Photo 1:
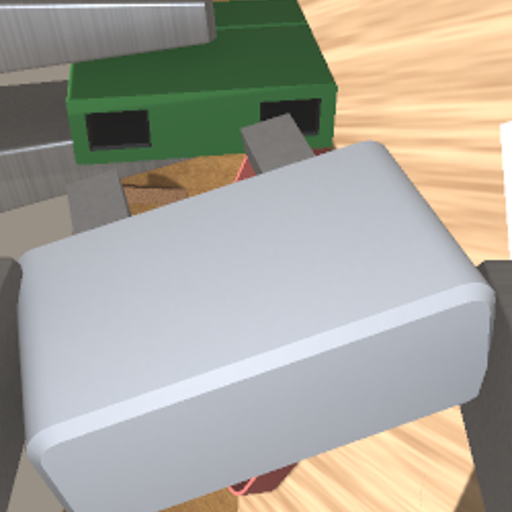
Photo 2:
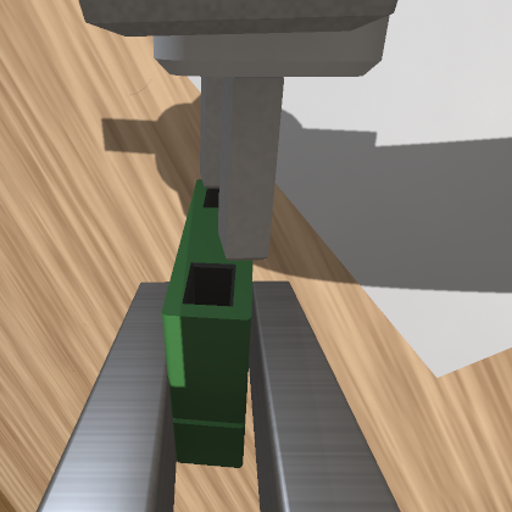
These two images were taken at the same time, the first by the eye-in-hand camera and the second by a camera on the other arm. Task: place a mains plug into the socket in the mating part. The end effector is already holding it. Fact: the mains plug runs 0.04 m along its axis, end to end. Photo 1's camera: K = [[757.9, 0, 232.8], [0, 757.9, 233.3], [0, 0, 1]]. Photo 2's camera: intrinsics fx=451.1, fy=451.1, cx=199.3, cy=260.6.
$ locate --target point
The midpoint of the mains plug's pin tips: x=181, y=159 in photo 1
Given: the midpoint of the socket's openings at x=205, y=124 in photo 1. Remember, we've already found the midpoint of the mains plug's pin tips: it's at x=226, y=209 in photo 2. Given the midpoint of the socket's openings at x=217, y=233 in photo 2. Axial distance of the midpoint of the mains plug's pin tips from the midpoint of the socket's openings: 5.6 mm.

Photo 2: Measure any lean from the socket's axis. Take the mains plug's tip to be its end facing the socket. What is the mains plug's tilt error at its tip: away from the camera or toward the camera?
The tip is off by 8° toward the camera.
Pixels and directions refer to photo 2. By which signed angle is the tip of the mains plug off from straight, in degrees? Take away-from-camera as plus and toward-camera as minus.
-8°
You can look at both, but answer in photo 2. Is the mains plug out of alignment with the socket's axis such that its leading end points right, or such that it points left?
Left
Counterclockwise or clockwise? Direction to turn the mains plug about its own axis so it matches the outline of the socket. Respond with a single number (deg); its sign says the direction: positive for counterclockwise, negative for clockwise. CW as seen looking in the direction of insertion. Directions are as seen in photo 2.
-11
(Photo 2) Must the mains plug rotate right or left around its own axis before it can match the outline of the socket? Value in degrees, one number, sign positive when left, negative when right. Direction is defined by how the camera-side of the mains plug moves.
11
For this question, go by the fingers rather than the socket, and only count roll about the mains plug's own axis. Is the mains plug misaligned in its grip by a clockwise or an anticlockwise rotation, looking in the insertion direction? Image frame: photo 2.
Anticlockwise
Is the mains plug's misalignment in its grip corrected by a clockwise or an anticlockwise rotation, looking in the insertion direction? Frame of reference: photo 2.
Clockwise
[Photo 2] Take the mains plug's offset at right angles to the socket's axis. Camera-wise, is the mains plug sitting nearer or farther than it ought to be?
nearer
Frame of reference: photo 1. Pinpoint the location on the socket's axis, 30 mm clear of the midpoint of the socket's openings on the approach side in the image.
x=232, y=284
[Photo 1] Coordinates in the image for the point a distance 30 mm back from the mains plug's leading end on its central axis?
x=248, y=336
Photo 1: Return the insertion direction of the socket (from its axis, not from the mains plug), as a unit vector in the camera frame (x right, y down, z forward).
[-0.12, -0.63, 0.77]
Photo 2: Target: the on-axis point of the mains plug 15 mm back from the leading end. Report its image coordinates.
x=231, y=76
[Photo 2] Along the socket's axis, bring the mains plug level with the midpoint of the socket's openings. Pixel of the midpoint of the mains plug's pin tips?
x=225, y=247
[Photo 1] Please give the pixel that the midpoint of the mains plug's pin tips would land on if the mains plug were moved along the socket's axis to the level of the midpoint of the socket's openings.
x=178, y=135
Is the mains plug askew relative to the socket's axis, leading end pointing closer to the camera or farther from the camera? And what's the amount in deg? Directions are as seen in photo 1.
Closer, 2°
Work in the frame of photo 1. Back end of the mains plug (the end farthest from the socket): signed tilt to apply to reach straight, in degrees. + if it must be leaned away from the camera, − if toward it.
-2°
